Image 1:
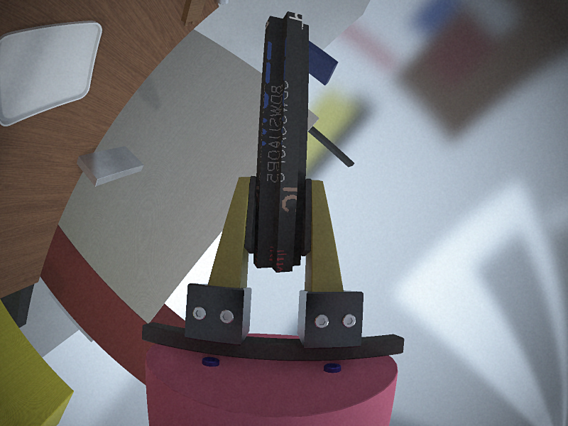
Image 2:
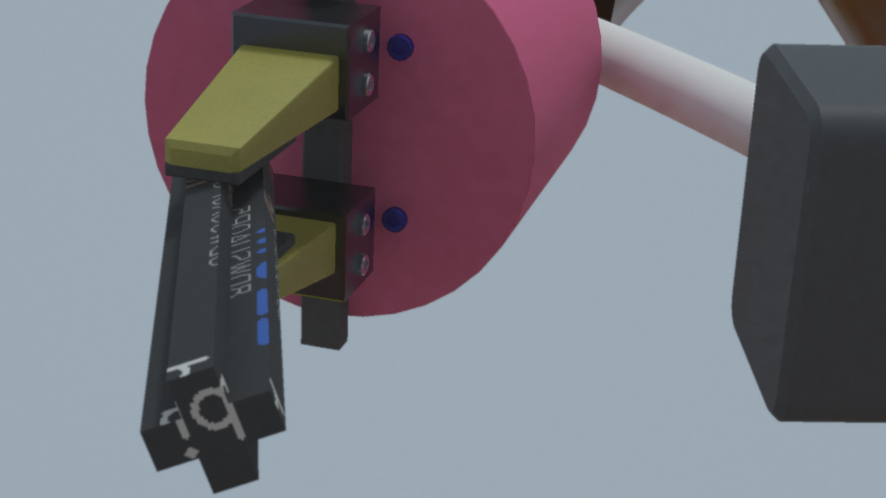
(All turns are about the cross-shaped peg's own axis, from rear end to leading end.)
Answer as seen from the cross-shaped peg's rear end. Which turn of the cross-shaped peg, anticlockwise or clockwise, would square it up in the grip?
anticlockwise
